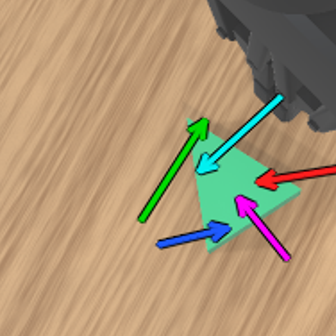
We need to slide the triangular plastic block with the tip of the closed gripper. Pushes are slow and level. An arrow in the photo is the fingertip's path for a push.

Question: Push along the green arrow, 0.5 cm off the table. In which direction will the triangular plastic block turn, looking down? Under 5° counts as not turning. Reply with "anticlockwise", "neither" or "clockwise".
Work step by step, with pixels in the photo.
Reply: The push goes from (141, 219) to (204, 121).
In the photo, it goes mostly up.
The center of mass is at (232, 188).
The push's line passes left of the center of mass.
Pushing up, left of the center of mass, turns it clockwise.
Answer: clockwise
